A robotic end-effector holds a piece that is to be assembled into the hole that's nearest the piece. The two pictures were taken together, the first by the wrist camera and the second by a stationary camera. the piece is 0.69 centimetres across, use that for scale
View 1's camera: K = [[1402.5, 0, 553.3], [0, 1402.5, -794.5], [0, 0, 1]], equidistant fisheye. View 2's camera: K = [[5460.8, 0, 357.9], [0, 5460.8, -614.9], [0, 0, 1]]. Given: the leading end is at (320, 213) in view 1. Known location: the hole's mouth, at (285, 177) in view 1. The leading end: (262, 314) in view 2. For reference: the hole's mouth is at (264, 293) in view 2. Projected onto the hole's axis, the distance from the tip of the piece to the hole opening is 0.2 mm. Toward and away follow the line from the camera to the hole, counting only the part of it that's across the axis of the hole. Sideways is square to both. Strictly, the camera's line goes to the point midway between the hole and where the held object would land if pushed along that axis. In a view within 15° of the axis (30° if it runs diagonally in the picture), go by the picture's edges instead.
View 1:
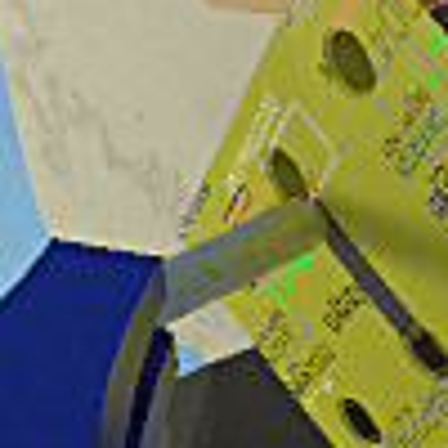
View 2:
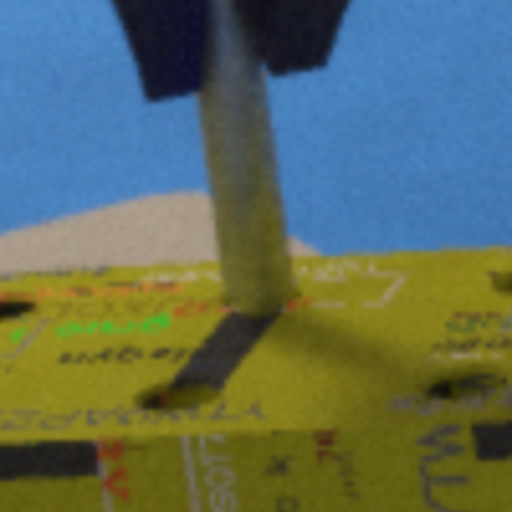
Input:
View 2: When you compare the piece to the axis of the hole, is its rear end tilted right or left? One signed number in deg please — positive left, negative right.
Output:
-1

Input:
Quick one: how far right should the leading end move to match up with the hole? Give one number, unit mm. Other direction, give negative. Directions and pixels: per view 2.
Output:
0.4

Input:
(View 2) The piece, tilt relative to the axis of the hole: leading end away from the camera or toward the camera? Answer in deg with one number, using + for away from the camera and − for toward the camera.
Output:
3

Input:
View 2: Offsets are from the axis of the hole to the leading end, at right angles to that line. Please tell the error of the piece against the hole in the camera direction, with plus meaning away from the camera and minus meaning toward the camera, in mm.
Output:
-7.0 mm

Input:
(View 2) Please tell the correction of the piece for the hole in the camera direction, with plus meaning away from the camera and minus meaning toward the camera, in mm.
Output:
+7.0 mm
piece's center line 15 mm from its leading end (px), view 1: (220, 265)
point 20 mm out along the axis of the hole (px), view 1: (144, 235)
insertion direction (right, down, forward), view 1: [0.68, 0.03, 0.73]
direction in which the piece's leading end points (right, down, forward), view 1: [0.64, 0.03, 0.77]
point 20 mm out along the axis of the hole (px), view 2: (234, 98)
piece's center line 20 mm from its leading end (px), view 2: (235, 120)
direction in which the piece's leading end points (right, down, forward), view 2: [0.13, 0.97, 0.20]
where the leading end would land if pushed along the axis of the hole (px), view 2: (263, 316)
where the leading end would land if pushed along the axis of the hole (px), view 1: (321, 213)

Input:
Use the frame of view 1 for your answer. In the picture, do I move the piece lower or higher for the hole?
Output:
Move it higher in the picture.

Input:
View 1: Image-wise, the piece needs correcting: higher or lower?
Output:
Higher

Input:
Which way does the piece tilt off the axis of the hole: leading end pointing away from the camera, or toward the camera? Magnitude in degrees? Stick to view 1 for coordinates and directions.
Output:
2 degrees away
